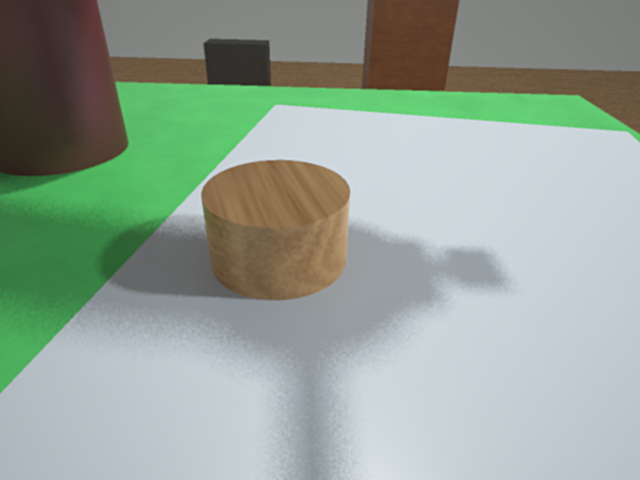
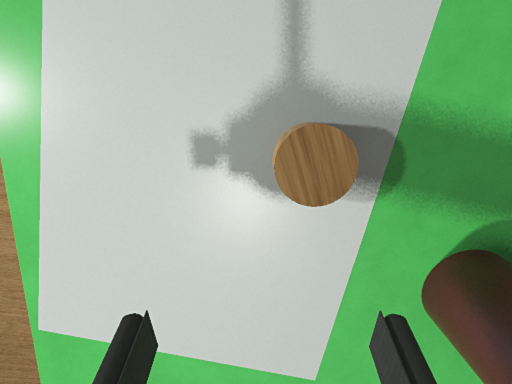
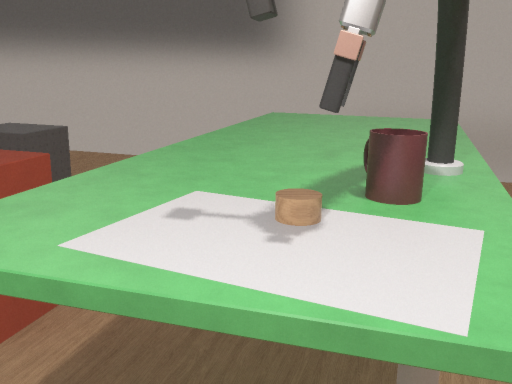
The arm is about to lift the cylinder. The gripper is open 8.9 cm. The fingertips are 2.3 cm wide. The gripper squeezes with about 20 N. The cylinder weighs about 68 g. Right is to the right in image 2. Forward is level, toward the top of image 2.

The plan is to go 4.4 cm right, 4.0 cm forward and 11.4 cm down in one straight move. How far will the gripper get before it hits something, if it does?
All the way
